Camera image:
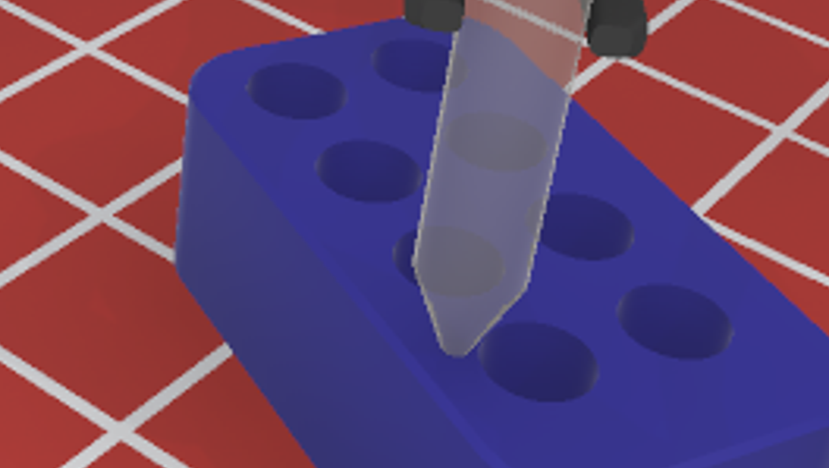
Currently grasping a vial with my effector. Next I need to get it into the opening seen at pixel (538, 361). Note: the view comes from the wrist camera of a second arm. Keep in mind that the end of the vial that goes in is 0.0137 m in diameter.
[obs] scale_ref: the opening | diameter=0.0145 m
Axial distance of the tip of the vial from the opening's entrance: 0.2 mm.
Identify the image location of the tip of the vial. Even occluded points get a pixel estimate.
x=455, y=346
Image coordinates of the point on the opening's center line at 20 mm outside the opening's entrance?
x=566, y=228
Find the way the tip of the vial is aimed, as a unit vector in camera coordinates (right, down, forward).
[-0.11, 0.84, 0.53]
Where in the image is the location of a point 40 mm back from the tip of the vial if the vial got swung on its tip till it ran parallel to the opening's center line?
x=505, y=68
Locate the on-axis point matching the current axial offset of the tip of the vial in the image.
x=538, y=360
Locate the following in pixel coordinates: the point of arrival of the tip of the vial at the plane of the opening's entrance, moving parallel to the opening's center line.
x=454, y=347
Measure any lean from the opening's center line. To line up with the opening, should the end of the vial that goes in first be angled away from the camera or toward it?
toward
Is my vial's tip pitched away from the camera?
Yes.
